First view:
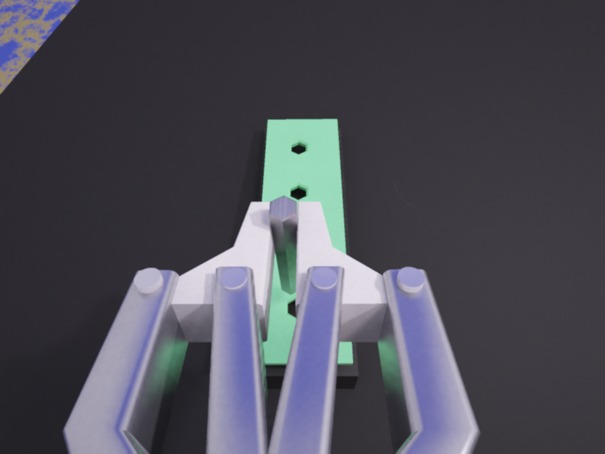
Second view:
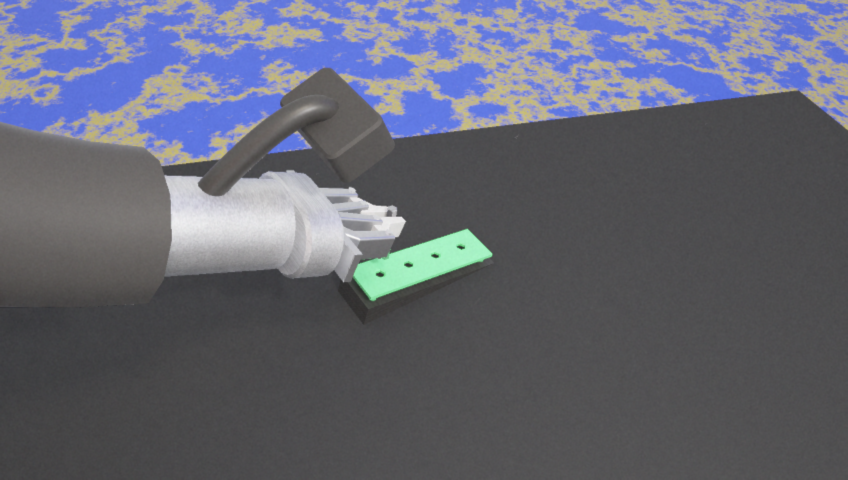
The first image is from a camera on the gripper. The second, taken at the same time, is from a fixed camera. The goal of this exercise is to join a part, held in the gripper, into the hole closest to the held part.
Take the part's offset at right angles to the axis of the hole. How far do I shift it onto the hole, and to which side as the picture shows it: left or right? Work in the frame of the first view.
1.2 mm to the right

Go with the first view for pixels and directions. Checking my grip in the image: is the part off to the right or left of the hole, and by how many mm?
Left, 1.2 mm

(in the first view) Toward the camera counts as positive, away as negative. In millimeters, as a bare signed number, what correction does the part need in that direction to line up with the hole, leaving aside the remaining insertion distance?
2.6

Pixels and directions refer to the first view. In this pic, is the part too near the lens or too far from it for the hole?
Too far

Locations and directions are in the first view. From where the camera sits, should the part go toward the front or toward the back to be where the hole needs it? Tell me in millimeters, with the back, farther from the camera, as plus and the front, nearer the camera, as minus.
-2.6 mm
